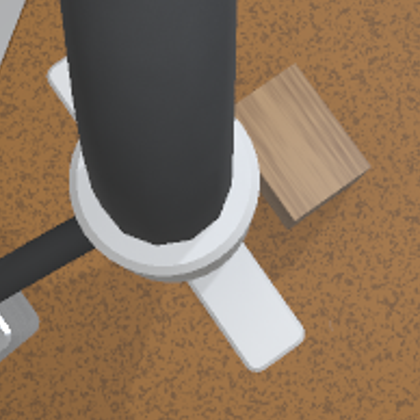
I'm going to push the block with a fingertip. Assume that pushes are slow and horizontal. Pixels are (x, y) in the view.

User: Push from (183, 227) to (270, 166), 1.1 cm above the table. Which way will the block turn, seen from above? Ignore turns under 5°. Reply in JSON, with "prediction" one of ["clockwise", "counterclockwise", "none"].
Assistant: {"prediction": "none"}
